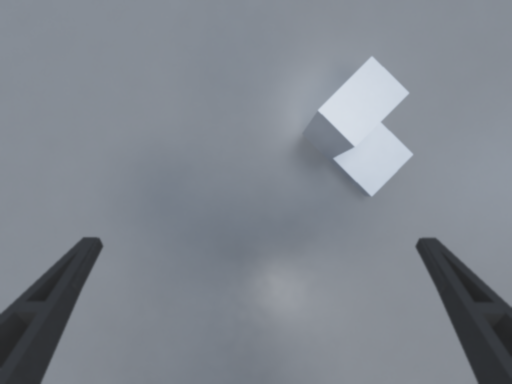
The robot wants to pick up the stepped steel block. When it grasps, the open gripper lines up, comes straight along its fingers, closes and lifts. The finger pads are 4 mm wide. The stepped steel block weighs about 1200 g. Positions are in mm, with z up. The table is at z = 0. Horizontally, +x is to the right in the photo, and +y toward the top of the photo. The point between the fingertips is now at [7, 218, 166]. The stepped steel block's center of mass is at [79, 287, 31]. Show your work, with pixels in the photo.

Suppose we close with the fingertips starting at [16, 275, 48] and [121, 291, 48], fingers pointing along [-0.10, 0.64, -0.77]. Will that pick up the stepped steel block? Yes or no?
Open fingertips: [271, 137] and [418, 115]
Their height above the table: 48 mm
Way in: clear.
The fingers overlap it by 30 mm from their tips.
They meet a corner or a slope.
That's too steep for friction to hold.
Answer: No
